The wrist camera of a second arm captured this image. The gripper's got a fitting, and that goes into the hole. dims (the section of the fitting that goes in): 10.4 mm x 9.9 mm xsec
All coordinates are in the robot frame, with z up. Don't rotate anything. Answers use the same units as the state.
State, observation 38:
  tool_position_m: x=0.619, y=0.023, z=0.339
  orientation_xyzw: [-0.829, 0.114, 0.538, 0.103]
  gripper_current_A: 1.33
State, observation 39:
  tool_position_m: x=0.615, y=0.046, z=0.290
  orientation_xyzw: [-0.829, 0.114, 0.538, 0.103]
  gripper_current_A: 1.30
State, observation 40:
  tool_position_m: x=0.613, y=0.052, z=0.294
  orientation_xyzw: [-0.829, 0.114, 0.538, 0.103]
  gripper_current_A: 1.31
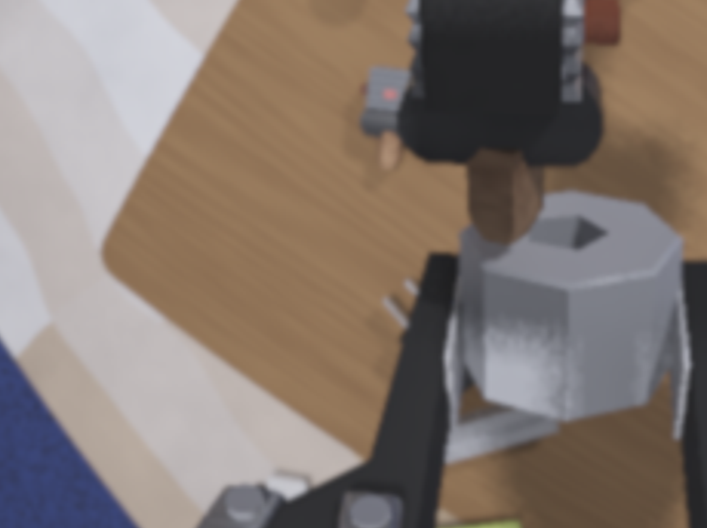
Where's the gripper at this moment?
x=0.613, y=0.052, z=0.294
